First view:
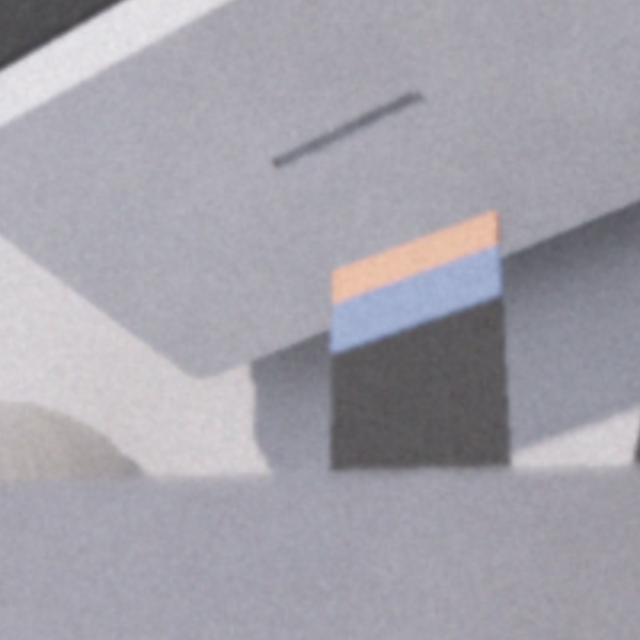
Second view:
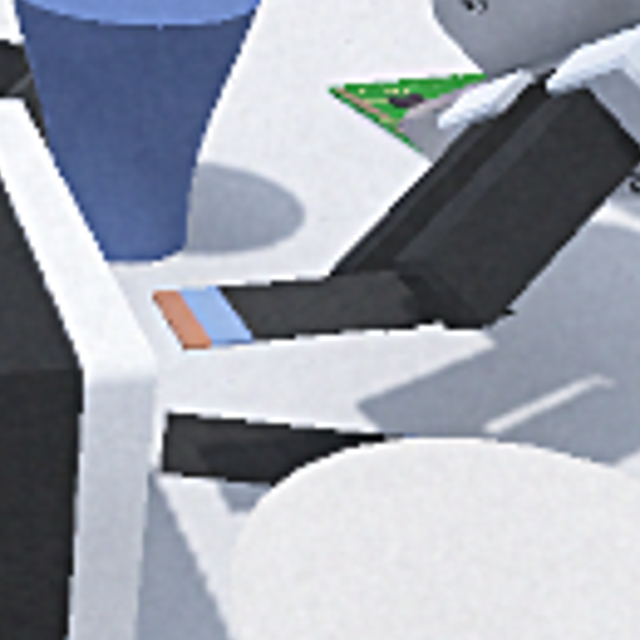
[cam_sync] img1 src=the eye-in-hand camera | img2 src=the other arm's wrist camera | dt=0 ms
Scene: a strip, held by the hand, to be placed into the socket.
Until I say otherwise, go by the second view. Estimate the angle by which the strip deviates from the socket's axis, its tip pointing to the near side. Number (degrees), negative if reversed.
-1

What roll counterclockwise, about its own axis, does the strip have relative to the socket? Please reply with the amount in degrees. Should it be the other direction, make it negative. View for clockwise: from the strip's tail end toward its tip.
-3

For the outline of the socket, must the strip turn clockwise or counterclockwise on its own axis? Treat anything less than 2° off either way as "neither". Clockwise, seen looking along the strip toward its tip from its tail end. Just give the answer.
Counterclockwise

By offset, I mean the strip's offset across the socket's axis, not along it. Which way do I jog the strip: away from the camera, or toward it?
toward

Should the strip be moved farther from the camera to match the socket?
No

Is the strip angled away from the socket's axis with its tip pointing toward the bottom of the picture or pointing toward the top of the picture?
Down

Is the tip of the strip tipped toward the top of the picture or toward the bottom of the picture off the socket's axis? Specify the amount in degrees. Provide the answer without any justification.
2° down

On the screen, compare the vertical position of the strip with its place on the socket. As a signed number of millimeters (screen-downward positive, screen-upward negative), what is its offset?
-1.4 mm

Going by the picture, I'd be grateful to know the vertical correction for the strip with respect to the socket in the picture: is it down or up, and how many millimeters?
Down, 1.4 mm

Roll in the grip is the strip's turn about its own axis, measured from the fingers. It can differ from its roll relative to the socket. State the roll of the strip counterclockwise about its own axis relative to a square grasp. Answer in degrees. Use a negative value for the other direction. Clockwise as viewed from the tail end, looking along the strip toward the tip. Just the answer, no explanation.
27
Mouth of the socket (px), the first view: [345, 132]
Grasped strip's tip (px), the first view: [414, 244]
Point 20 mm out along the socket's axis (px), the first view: [347, 287]
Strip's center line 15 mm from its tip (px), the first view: [416, 371]
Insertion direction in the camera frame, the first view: [-0.03, -0.86, 0.52]
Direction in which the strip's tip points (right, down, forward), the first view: [-0.01, -0.84, 0.54]
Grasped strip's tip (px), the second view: [167, 320]
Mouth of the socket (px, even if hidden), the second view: [67, 337]
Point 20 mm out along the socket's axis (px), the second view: [206, 327]
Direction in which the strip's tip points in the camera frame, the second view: [-0.97, 0.08, -0.22]
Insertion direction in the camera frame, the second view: [-0.97, 0.05, -0.24]
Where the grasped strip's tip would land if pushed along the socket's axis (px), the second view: [57, 327]
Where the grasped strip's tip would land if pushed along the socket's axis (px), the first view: [409, 119]
